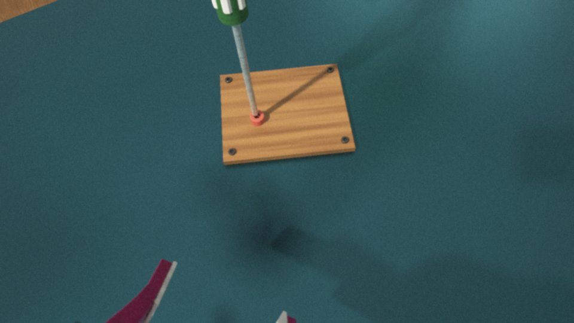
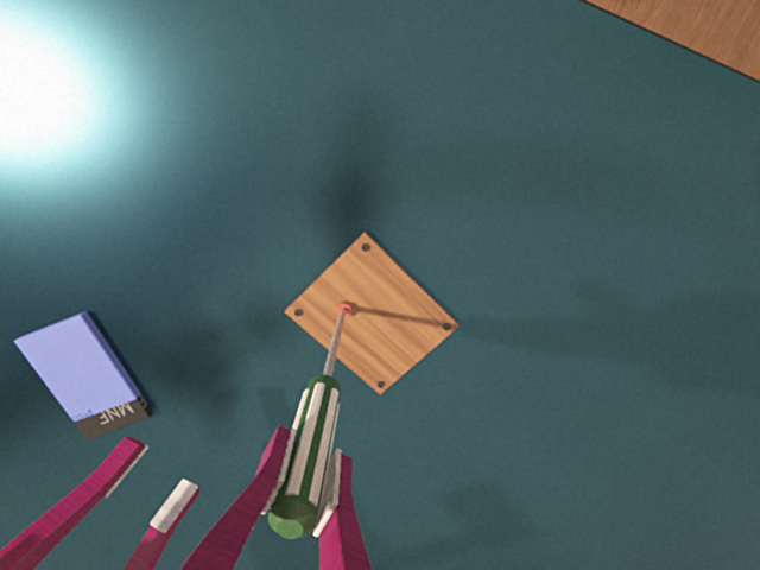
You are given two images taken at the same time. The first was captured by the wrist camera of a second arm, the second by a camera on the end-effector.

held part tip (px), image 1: [255, 113]
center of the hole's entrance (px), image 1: [257, 115]
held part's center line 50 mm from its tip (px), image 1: [243, 58]
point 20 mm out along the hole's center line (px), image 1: [253, 94]
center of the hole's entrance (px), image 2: [344, 311]
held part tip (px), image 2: [343, 311]
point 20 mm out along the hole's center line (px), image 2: [342, 326]
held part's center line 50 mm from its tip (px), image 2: [332, 354]
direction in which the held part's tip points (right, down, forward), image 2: [0.02, -0.35, 0.94]
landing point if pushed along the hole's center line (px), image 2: [343, 310]
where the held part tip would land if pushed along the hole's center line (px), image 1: [255, 115]

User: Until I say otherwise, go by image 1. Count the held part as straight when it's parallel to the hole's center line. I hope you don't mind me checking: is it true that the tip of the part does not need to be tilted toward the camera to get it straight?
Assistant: No

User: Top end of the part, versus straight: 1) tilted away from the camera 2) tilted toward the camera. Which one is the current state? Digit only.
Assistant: 2

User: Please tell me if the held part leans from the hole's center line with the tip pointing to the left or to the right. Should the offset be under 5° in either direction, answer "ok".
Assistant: ok

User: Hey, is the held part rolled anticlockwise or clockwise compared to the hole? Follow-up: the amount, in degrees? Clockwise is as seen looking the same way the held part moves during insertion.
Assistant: Hard to tell from this view: somewhere between 11° clockwise and 33° anticlockwise. I'd look again from closer, or from another side.
